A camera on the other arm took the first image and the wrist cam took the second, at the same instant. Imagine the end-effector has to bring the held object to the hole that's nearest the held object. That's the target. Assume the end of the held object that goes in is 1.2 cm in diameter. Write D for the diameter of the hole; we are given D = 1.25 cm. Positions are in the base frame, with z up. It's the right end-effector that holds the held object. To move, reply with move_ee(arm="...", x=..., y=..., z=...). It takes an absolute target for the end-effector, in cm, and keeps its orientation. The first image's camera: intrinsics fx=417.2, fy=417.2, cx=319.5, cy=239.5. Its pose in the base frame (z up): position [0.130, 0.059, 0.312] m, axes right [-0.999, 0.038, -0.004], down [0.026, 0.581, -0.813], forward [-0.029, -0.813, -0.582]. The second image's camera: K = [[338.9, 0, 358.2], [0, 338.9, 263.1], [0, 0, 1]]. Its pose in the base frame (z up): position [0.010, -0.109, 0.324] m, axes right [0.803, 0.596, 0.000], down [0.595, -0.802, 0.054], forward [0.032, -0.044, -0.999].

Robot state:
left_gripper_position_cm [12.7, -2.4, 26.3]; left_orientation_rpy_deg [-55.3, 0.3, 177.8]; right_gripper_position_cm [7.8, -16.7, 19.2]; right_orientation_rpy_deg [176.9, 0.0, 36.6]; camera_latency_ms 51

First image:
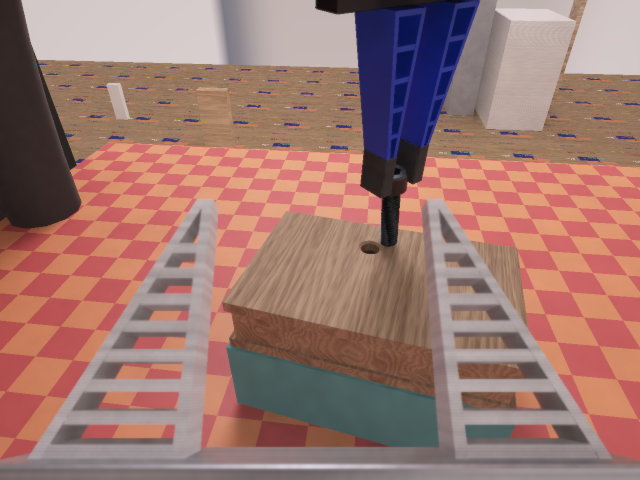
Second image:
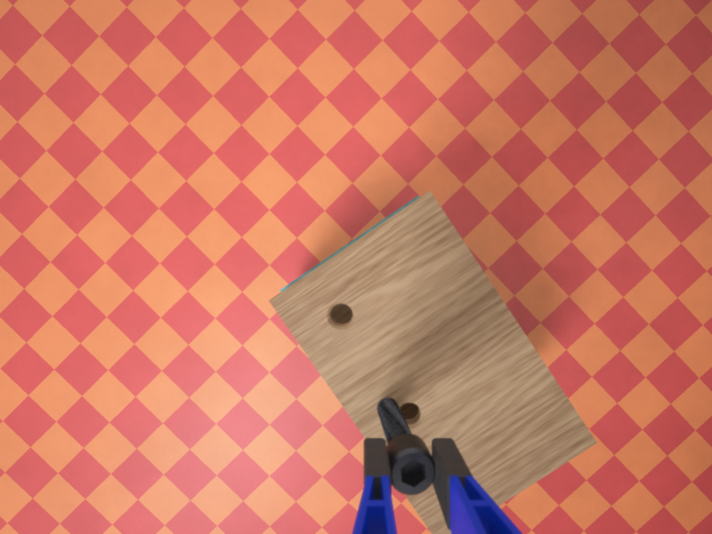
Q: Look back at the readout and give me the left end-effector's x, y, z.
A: [12.7, -2.4, 26.3]
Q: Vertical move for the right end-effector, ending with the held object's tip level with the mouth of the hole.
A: move_ee(arm="right", x=7.8, y=-16.7, z=19.0)
